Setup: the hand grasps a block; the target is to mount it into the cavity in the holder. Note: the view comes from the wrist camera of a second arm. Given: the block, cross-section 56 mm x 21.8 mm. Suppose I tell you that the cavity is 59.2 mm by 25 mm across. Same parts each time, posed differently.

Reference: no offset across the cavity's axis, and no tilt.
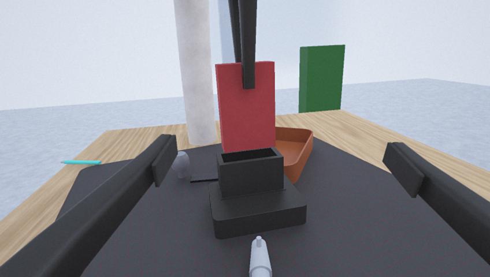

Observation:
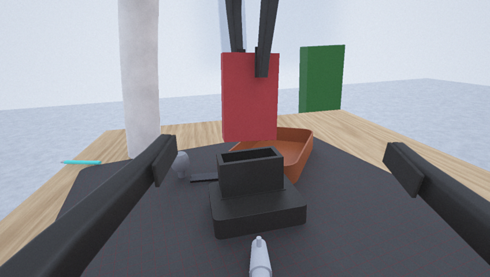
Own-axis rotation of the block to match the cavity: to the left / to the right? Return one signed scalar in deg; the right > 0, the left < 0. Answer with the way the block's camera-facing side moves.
1

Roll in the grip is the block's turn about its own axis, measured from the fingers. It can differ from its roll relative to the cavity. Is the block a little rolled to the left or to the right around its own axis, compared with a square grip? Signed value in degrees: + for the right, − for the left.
-26

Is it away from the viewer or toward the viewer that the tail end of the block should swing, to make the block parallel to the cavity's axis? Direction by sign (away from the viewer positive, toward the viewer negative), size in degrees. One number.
-5

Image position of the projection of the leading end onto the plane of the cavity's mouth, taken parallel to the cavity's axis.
(249, 154)

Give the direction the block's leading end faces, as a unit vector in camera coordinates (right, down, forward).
[-0.01, 0.97, 0.26]

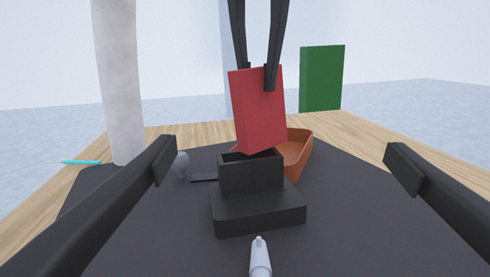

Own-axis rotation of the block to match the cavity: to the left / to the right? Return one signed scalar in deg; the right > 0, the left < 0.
-22

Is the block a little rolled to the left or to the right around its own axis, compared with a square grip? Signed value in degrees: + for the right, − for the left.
-14

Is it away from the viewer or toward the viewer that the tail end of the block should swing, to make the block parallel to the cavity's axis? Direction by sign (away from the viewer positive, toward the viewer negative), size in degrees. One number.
-2

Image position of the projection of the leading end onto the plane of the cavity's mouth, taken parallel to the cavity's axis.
(263, 149)

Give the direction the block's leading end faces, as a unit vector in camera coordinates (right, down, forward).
[0.12, 0.95, 0.30]

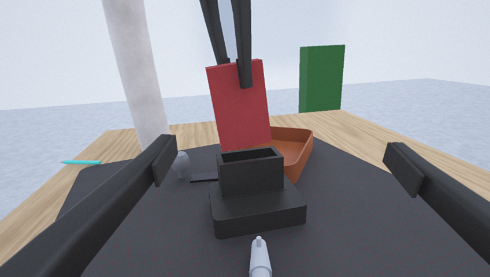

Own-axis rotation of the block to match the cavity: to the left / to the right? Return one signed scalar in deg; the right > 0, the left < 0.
2

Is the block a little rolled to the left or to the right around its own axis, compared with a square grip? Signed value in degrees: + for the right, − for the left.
-24

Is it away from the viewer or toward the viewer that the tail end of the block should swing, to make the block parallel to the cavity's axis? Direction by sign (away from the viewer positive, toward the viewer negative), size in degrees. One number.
2

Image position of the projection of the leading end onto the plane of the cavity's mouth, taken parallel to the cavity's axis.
(245, 151)

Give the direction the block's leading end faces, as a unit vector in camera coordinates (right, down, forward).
[0.14, 0.92, 0.37]

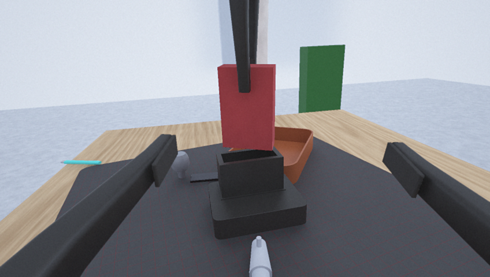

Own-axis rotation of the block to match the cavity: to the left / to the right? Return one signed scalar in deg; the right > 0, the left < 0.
25

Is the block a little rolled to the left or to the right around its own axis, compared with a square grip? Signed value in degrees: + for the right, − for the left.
0

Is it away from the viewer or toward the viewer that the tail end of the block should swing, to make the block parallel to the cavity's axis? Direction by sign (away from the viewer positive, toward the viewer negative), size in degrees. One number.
4

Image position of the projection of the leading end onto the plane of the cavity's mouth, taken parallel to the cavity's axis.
(249, 150)

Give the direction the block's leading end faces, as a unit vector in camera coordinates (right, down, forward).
[0.03, 0.91, 0.40]

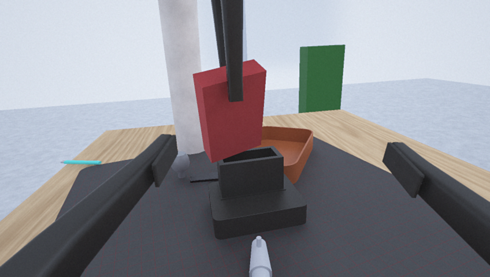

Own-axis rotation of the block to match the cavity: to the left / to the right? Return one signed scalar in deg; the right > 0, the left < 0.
-15

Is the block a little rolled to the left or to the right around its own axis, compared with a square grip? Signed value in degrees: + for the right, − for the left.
14

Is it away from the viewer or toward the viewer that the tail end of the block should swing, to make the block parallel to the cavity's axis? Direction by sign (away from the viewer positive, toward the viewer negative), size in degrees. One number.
25

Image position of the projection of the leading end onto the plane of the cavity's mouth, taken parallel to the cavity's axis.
(233, 160)

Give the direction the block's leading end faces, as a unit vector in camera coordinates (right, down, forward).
[-0.01, 0.71, 0.70]

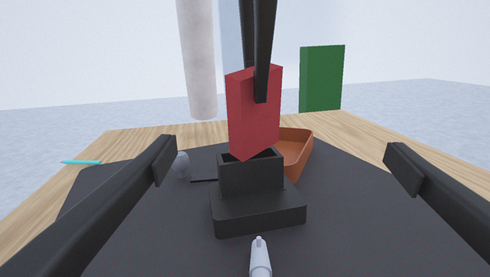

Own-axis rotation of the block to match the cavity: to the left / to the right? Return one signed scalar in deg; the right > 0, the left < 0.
-30

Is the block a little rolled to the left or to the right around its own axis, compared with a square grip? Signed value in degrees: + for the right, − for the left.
30

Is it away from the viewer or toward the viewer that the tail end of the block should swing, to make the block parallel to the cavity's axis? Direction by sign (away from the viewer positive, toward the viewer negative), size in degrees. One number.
13

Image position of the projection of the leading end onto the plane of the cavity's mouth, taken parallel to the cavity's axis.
(254, 152)

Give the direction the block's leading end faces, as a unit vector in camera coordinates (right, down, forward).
[0.02, 0.84, 0.54]
